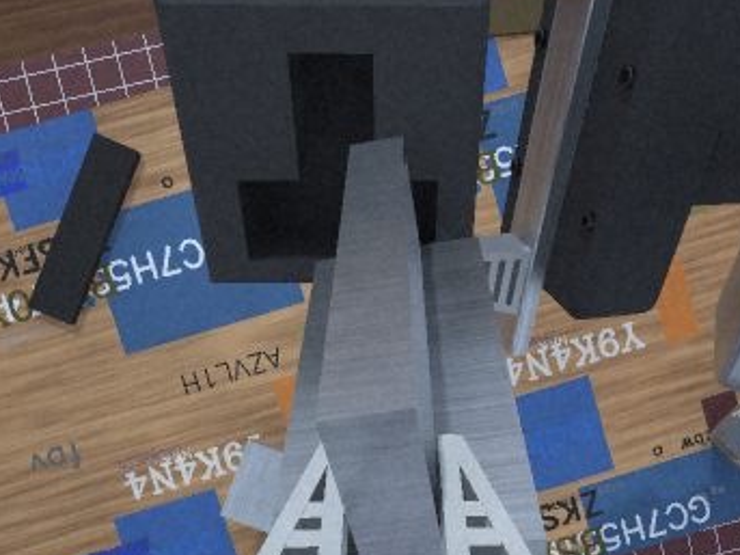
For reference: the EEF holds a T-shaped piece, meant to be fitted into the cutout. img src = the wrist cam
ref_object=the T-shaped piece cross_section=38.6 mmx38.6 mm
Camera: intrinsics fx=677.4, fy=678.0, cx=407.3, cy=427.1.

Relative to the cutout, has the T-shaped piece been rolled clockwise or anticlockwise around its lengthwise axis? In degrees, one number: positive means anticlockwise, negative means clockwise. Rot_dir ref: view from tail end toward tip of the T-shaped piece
+10
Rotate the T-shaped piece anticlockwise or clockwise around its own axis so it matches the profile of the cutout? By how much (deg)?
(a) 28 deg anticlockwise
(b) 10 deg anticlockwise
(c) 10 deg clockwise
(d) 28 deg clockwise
c
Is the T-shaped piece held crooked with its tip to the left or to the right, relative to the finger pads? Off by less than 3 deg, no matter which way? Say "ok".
ok
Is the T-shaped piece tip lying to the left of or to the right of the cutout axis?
right
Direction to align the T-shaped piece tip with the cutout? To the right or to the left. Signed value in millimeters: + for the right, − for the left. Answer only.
-13.1
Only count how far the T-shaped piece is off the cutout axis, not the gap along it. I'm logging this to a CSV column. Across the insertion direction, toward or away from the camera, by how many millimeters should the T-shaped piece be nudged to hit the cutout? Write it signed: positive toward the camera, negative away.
12.2
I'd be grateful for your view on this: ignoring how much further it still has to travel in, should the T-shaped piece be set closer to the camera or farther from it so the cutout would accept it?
closer
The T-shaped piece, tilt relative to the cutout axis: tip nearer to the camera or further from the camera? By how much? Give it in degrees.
0 deg
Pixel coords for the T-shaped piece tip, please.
(392, 226)
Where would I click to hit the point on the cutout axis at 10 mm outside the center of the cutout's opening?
(334, 185)
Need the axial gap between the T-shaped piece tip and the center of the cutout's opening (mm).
0.2
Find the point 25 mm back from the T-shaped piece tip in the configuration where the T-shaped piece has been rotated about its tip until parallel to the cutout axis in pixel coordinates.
(392, 279)
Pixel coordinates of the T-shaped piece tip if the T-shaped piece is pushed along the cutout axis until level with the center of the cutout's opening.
(392, 226)
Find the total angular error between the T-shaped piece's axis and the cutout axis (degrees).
0
